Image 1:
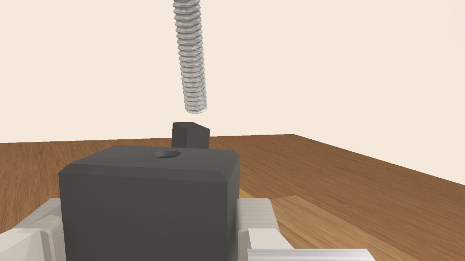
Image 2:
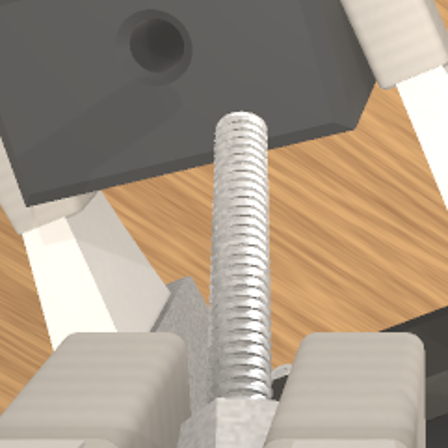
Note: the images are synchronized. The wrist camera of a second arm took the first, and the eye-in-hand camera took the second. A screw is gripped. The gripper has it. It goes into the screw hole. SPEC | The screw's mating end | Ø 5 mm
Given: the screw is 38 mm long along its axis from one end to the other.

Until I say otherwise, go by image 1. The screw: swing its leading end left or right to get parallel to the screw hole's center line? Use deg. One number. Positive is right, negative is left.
-6
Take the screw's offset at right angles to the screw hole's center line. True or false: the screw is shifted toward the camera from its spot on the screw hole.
True
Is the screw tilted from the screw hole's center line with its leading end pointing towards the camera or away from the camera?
away
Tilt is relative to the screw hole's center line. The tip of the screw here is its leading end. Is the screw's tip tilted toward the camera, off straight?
No.
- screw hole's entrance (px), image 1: [166, 154]
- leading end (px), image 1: [196, 108]
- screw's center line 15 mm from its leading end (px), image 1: [190, 42]
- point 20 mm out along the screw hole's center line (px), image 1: [164, 75]
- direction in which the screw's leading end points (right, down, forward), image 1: [0.02, 0.79, 0.62]
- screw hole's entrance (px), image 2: [153, 47]
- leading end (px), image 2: [241, 129]
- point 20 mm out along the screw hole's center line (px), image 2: [87, 90]
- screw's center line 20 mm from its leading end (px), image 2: [240, 291]
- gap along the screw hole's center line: 13 mm
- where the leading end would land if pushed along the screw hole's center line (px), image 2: [266, 98]
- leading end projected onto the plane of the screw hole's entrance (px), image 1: [196, 164]
